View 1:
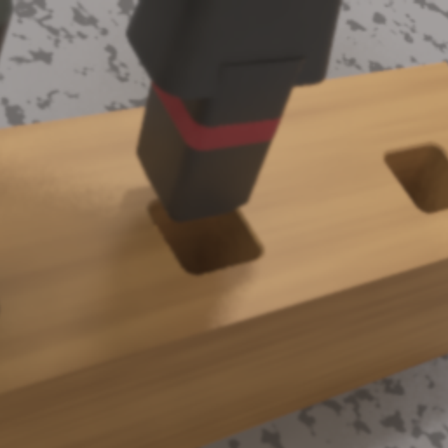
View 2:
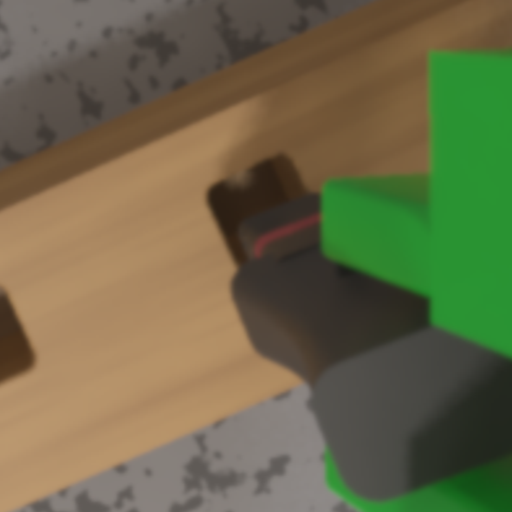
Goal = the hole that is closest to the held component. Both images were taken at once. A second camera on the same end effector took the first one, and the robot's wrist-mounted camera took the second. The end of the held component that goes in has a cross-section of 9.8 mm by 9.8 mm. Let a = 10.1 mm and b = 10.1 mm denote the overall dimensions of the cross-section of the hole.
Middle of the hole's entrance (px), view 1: (206, 229)
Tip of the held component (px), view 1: (188, 190)
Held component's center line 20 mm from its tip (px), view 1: (240, 20)
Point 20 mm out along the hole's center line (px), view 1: (261, 72)
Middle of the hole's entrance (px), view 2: (265, 213)
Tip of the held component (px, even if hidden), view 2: (292, 245)
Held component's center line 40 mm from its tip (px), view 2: (417, 362)
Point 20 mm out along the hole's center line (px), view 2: (310, 254)
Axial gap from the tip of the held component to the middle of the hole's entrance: 2.2 mm
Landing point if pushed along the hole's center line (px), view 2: (287, 241)
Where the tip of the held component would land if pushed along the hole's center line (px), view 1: (183, 206)
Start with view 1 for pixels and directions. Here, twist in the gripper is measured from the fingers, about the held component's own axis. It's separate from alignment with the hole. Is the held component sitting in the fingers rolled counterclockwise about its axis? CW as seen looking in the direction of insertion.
Yes
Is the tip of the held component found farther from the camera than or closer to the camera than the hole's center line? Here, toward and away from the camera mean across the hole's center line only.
Farther
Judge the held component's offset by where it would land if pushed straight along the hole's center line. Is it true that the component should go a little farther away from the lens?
No
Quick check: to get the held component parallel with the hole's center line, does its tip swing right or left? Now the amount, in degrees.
0 degrees
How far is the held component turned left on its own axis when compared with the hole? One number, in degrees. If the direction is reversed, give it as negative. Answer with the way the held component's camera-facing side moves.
2
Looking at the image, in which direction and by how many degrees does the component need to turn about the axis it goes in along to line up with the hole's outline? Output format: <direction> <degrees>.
counterclockwise 2
